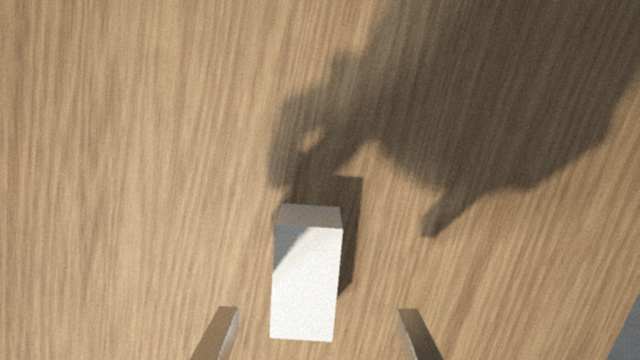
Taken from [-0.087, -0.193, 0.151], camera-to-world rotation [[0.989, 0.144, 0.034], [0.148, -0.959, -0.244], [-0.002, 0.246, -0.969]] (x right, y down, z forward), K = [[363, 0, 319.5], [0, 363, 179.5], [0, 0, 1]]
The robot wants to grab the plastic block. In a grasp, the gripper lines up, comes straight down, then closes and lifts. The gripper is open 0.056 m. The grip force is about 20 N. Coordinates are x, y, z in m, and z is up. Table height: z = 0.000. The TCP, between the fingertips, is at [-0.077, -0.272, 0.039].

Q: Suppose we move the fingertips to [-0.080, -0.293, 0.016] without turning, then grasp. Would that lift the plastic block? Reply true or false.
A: true
